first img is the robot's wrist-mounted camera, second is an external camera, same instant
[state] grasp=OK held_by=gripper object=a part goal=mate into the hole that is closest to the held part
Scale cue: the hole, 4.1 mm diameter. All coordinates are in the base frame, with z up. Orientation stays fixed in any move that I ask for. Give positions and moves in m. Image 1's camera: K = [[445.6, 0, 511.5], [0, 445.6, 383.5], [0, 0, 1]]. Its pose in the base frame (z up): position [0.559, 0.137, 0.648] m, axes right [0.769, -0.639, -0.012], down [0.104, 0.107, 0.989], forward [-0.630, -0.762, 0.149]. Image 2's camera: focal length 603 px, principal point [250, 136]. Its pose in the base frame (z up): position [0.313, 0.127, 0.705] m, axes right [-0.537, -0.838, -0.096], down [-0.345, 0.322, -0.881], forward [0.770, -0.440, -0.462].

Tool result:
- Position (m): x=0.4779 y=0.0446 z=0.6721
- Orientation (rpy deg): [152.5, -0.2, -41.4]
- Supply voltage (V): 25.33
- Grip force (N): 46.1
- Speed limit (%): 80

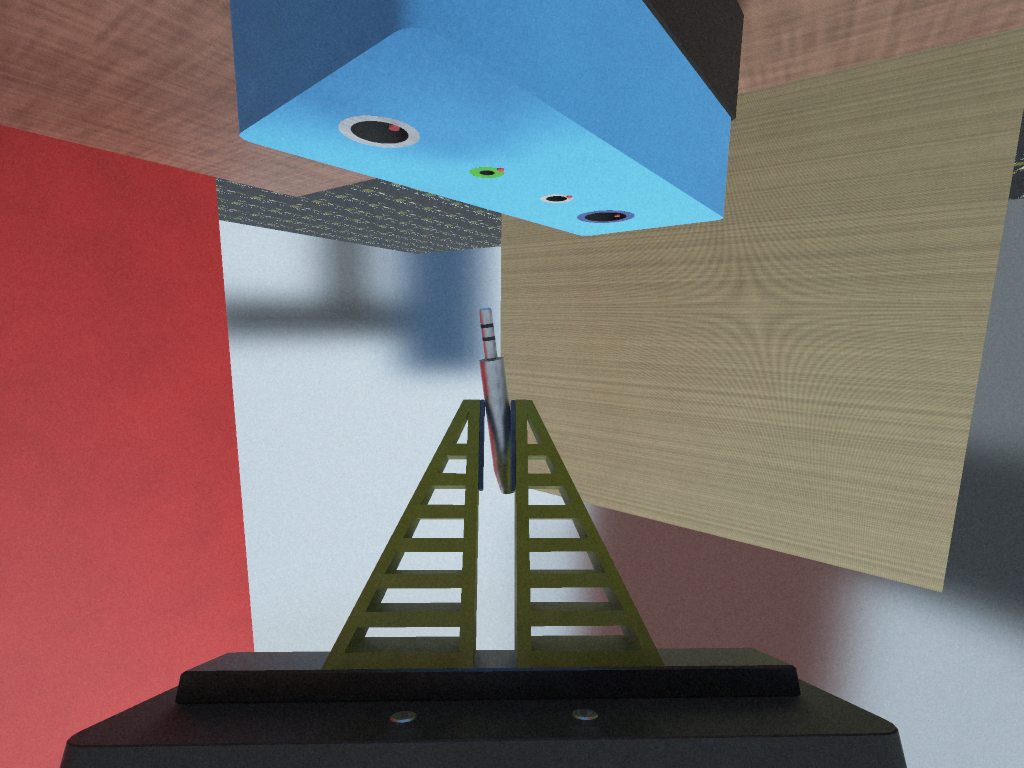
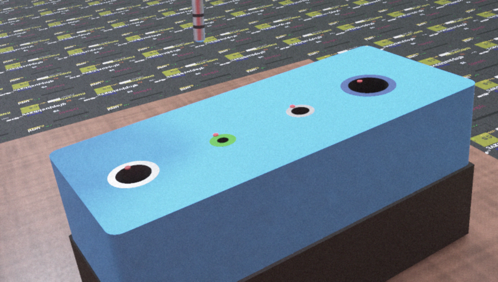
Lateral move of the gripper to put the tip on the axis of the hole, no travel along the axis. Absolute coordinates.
x=0.4761 y=0.0421 z=0.6721

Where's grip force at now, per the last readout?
46.1 N
